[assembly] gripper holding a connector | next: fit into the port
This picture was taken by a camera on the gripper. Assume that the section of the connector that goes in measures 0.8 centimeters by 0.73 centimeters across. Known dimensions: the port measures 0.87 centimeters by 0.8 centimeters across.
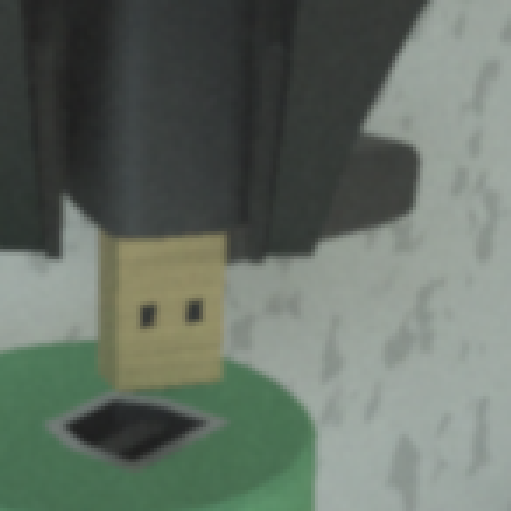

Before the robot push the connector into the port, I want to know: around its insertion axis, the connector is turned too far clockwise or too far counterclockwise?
Too far clockwise
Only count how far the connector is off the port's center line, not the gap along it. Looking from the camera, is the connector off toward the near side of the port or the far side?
Far side
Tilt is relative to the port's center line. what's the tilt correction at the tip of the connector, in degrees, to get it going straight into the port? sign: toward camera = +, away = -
-3°
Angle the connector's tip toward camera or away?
away
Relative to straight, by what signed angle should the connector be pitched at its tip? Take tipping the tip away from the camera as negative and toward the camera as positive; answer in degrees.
-3°
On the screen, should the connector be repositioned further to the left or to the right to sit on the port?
It should be repositioned further to the left.
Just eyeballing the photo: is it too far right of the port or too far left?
It's too far right.
